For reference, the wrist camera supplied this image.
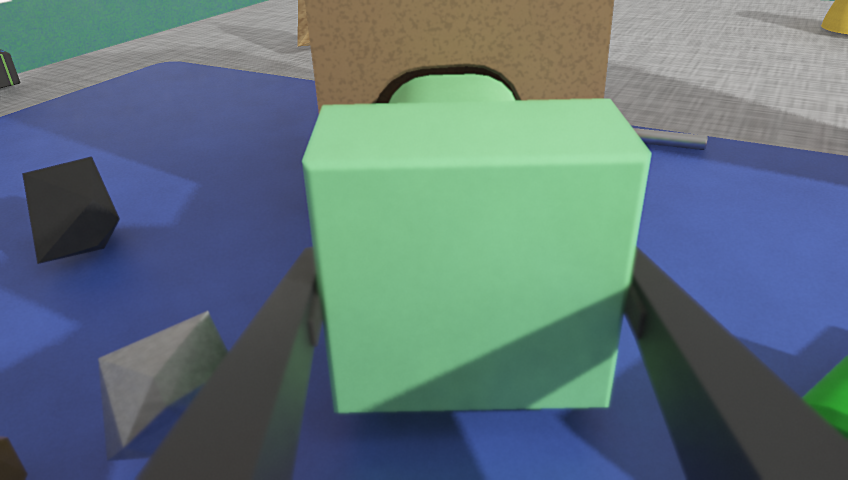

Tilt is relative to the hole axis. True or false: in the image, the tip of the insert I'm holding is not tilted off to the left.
True
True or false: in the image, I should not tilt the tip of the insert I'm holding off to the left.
False
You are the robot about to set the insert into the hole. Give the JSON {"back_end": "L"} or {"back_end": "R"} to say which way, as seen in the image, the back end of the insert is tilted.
{"back_end": "L"}
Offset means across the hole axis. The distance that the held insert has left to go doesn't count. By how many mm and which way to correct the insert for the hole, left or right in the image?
1.7 mm left
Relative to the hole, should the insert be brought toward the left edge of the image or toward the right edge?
It should be brought toward the left edge.
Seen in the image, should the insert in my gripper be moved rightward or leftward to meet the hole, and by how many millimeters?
Leftward, 1.7 mm
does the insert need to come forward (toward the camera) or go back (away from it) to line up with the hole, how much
back, 1.3 mm
